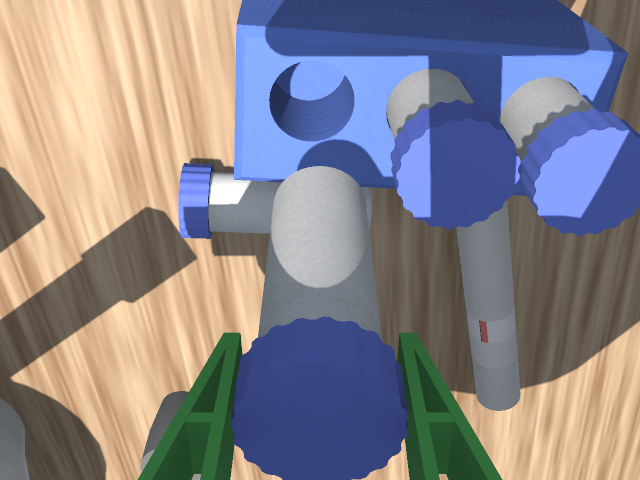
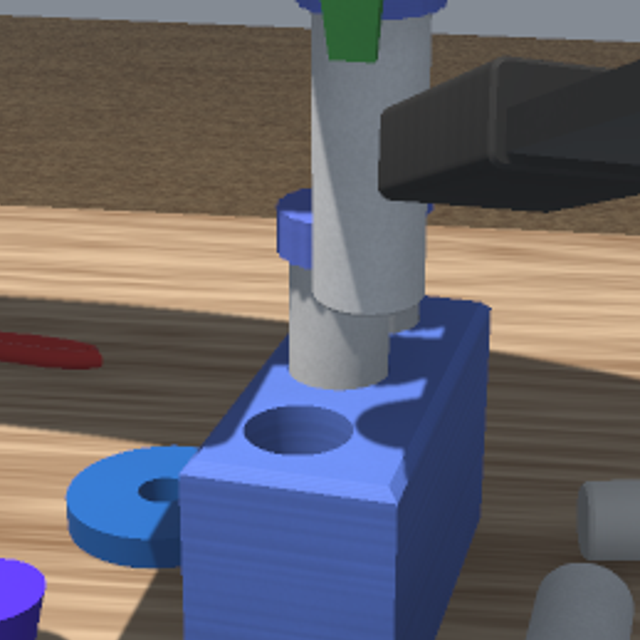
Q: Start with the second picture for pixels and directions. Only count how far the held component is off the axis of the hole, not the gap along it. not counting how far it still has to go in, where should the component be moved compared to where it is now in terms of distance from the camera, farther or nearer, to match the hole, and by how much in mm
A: farther, 1.4 mm

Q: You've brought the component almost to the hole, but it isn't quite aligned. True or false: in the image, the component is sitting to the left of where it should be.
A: False

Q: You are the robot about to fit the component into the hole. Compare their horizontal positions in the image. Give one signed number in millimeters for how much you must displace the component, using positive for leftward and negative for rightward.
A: +11.4 mm

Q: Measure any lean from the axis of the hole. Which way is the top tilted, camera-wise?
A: Toward the camera.

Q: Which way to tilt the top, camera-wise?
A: Away from the camera.
